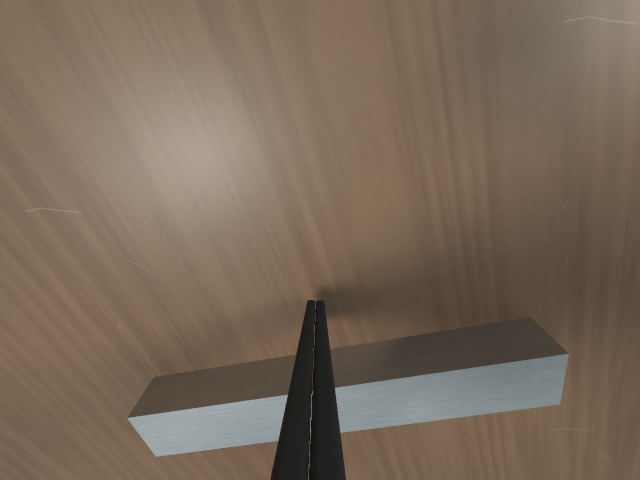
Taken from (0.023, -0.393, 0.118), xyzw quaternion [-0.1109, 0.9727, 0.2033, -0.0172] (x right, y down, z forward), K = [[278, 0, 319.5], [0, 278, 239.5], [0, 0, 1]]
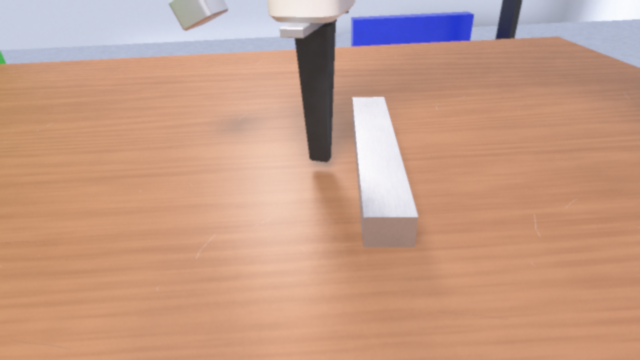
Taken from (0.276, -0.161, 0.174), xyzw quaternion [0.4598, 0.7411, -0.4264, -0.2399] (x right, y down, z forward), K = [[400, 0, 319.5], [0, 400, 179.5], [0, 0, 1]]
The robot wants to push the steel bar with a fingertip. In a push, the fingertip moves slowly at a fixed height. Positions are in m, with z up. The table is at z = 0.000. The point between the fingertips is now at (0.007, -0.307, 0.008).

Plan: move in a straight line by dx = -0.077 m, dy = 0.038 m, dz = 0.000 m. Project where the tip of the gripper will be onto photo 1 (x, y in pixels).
(434, 393)

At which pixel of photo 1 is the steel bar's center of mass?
(336, 389)

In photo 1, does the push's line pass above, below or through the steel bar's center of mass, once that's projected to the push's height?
Above it

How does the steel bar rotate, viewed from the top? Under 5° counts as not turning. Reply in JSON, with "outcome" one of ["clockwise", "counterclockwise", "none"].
{"outcome": "clockwise"}
